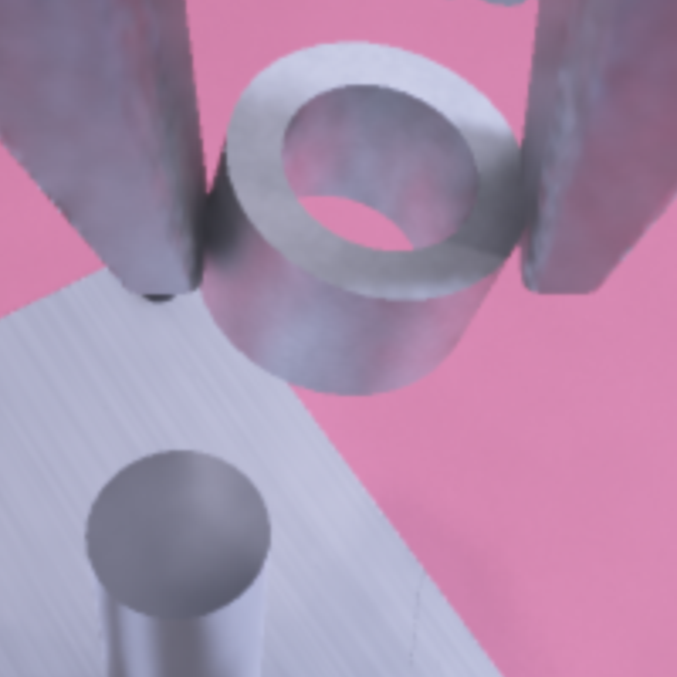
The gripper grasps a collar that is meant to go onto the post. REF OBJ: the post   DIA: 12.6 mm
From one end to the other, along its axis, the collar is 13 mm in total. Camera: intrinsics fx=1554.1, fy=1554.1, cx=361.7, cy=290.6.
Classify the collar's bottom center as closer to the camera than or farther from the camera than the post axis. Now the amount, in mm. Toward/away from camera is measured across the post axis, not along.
19.4 mm farther
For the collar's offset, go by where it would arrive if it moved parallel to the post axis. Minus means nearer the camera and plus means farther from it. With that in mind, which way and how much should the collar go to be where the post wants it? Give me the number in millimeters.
-19.4 mm
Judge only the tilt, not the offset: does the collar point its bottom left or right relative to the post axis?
left
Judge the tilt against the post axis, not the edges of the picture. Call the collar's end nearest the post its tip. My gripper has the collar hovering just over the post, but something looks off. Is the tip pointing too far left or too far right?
Too far left.
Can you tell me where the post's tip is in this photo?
(178, 532)
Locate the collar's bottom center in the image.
(335, 271)
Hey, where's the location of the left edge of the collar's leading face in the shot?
(194, 251)
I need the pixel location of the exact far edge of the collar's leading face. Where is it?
(338, 158)
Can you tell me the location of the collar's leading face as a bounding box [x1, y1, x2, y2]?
[195, 156, 470, 397]
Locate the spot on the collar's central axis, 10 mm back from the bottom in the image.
(368, 194)
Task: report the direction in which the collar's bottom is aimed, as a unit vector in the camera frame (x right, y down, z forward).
[-0.24, 0.52, 0.82]
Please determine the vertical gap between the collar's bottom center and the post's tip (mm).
4.0
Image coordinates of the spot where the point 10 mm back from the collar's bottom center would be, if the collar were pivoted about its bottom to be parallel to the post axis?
(344, 189)
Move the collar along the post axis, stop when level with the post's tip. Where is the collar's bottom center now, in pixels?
(331, 301)
